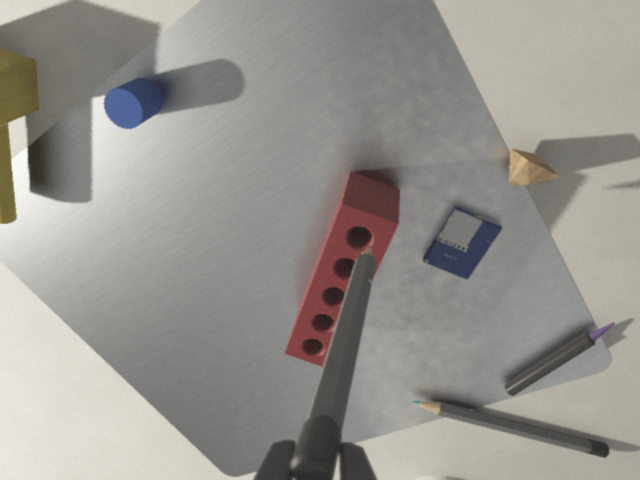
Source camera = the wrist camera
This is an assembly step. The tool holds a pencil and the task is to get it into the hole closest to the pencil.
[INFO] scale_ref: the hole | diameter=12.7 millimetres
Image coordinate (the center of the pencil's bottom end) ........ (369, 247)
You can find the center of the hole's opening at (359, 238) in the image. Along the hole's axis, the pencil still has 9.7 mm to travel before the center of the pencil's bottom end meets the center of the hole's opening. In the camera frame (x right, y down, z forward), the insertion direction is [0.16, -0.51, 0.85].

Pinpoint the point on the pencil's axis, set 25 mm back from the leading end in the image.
(364, 267)

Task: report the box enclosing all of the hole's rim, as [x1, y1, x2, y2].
[347, 227, 372, 248]

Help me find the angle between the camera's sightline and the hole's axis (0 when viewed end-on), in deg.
30.4

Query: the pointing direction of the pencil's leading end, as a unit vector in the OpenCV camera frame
[0.19, -0.35, 0.92]

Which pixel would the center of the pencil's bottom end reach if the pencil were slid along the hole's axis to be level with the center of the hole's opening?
(370, 237)

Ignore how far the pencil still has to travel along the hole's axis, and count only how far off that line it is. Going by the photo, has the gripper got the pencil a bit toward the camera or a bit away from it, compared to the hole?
A bit toward the camera, 1.2 mm.

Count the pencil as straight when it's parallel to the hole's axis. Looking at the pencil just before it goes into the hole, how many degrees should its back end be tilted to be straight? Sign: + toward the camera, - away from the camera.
-9.8°

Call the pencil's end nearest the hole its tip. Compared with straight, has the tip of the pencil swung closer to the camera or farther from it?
farther

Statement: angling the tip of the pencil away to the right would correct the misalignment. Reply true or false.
false

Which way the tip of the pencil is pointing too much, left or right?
It points too much to the right.
